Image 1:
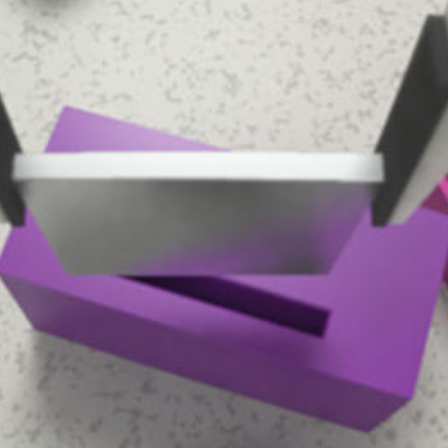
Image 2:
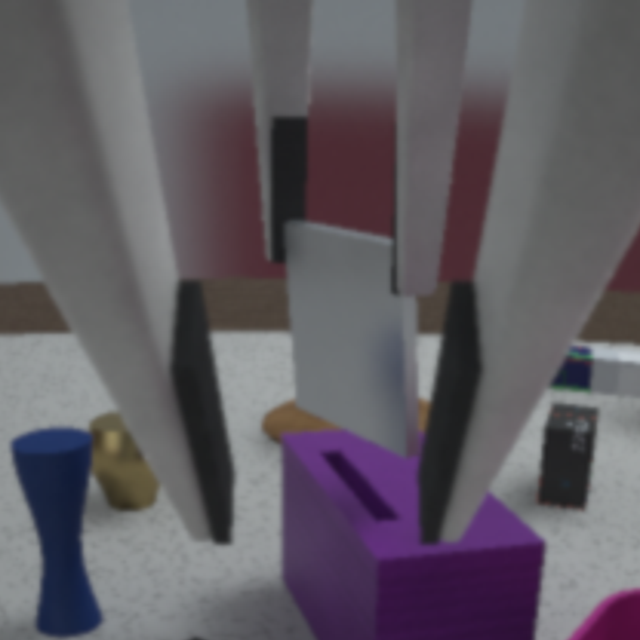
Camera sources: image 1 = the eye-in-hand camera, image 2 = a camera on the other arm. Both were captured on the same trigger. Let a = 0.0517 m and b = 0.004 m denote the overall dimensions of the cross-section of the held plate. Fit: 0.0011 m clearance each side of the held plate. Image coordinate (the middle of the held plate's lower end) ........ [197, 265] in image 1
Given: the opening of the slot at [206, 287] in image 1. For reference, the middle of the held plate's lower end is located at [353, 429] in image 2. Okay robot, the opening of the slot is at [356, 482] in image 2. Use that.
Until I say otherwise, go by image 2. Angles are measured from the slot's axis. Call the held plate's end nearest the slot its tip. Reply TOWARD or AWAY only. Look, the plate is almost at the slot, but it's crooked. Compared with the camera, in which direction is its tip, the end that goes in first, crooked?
AWAY
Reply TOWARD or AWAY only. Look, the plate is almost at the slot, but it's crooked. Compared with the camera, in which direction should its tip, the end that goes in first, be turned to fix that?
TOWARD
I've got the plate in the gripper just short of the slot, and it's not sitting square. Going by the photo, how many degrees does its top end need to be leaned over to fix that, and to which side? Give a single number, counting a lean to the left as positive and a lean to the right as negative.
-4°
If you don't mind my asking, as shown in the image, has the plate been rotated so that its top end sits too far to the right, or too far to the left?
Its top end sits 4° too far to the left.
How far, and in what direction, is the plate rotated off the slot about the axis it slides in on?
18 degrees counterclockwise
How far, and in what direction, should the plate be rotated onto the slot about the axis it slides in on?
18 degrees clockwise
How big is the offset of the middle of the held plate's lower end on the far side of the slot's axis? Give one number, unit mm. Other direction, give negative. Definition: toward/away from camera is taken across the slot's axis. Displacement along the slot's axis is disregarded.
1.3
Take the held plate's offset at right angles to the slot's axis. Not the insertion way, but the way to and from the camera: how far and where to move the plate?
1.3 mm closer to the camera
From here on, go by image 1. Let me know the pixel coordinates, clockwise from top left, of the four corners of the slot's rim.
[93, 239], [330, 311], [323, 338], [83, 264]
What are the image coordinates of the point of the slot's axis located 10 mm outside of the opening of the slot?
[206, 272]
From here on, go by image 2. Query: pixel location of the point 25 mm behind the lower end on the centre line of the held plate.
[349, 340]
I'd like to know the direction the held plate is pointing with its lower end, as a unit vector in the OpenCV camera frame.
[0.05, 0.87, 0.50]
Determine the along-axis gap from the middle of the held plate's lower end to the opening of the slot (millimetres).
14.7
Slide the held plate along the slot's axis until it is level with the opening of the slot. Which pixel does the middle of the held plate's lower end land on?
[352, 480]
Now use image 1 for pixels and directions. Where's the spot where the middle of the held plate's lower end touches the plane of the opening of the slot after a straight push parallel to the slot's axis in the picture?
[197, 288]
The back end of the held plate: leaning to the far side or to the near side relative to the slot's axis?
near side
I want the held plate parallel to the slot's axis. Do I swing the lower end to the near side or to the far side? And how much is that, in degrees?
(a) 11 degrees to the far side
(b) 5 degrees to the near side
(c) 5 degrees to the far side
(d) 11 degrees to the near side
b
